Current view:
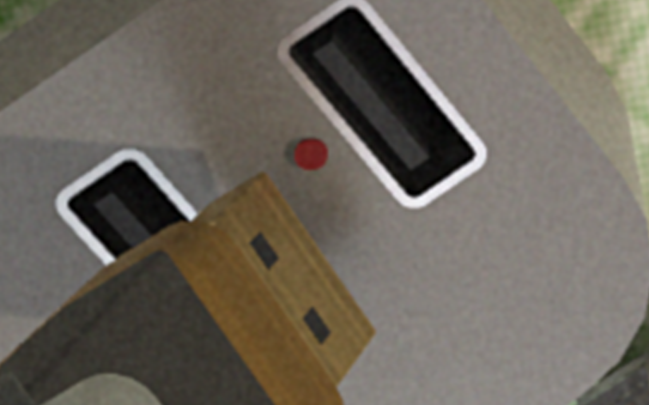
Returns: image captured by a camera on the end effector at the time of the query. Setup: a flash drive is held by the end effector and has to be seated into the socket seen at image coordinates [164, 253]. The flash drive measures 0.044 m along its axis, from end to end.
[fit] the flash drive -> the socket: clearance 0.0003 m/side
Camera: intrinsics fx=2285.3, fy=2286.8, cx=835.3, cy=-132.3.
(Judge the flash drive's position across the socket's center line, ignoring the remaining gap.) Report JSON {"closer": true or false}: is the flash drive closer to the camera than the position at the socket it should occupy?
{"closer": true}

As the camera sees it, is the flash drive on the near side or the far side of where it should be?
the near side

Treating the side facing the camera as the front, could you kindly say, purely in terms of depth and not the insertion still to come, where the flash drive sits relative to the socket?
In front of it

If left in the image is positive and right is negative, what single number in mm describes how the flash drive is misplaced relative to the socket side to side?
-7.5 mm

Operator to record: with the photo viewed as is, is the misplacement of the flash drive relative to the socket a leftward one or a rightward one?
Rightward

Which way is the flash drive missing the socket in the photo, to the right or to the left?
It's missing it to the right.

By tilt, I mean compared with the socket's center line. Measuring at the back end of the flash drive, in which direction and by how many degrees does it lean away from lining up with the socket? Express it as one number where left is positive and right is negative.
+16°

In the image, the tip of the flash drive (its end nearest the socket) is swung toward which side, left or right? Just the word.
right

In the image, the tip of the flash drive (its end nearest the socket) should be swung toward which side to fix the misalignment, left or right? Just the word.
left
